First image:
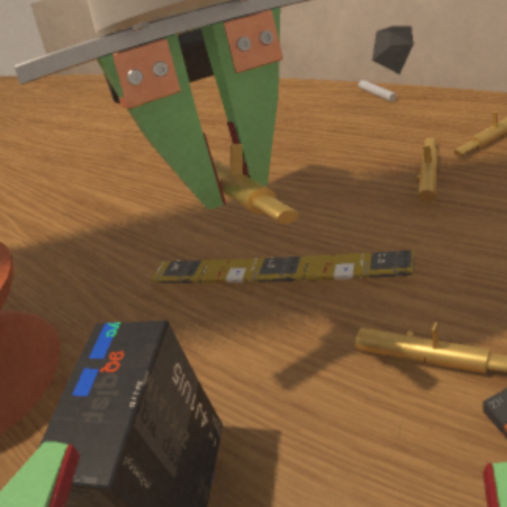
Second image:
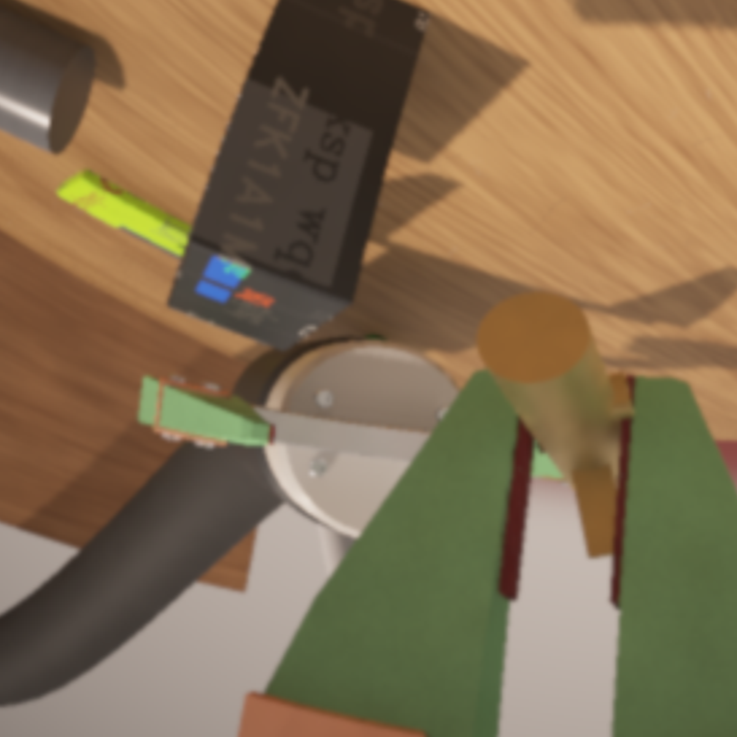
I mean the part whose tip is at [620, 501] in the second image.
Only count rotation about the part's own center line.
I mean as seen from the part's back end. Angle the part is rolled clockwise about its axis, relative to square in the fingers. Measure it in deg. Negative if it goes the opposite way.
-14
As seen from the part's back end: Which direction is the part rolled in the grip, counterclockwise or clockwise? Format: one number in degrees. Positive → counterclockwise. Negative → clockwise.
14
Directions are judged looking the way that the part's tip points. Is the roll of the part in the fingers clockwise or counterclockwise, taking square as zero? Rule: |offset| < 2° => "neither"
Counterclockwise
